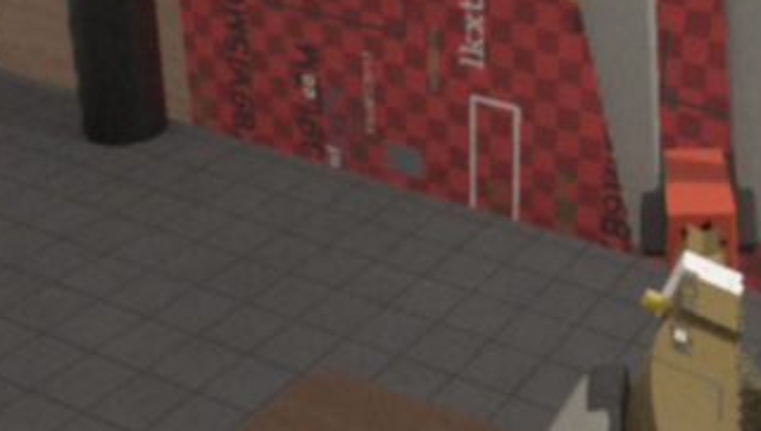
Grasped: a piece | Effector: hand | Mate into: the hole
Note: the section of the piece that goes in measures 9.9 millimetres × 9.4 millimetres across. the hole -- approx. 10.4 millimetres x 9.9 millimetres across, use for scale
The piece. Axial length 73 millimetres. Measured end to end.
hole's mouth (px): (701, 243)
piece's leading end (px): (701, 244)
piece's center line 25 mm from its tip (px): (699, 308)
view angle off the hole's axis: 20.5°
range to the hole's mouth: 21.8 cm
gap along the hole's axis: 1 mm
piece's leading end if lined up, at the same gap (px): (701, 244)
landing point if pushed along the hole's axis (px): (701, 243)
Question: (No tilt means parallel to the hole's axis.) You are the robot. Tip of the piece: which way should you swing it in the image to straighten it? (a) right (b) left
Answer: b
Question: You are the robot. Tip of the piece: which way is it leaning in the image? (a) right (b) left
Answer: a
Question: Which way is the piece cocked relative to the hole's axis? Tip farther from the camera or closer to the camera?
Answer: closer
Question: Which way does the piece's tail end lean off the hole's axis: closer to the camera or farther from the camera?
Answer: farther
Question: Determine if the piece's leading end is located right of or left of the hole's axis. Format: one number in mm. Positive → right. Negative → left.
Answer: 0
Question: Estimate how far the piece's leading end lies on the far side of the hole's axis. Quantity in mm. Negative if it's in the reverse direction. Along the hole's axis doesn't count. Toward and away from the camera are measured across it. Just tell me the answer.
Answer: 0
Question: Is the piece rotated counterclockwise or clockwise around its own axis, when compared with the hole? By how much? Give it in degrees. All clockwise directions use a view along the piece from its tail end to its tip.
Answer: 26.6° clockwise
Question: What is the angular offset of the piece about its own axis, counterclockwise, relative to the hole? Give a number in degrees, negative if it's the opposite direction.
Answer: -26.6
